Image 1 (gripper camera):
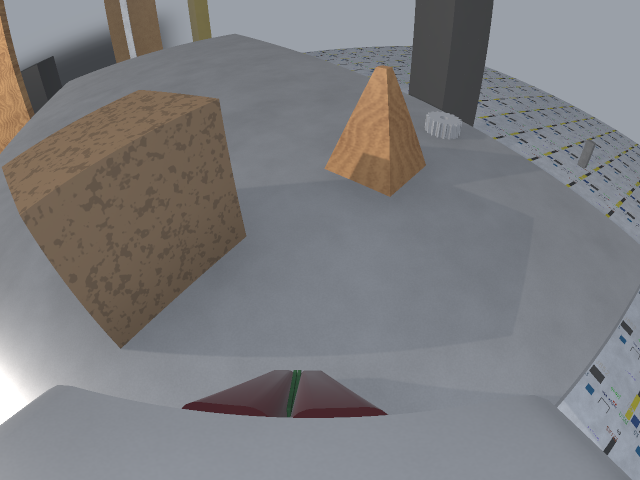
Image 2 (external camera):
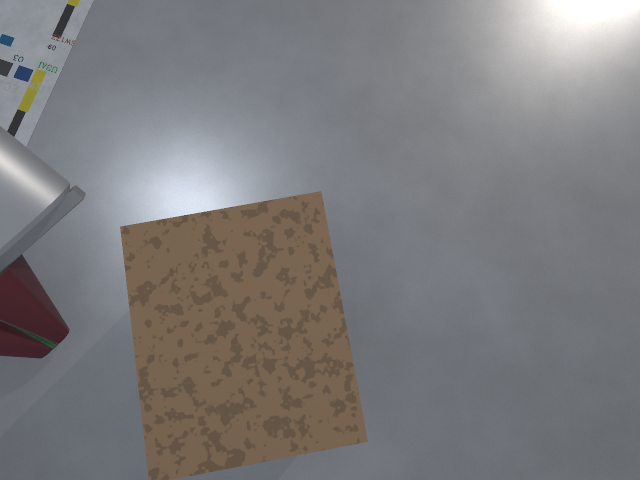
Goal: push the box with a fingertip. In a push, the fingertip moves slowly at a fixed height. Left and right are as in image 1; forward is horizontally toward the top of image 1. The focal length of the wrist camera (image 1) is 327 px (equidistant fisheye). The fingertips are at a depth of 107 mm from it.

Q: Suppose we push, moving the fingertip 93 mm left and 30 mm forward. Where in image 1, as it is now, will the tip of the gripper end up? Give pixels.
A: (106, 300)

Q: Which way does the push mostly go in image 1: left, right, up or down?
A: left

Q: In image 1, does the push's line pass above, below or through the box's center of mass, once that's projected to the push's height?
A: Below it

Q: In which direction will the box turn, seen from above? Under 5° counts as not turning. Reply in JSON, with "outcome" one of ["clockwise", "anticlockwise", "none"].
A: {"outcome": "clockwise"}

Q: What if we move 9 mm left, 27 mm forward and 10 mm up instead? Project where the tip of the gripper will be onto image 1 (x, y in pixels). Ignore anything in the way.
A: (275, 299)

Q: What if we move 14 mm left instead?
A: (259, 375)

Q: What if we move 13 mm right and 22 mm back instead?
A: (336, 437)

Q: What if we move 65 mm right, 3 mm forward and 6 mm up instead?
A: (479, 351)

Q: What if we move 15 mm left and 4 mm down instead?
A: (257, 379)
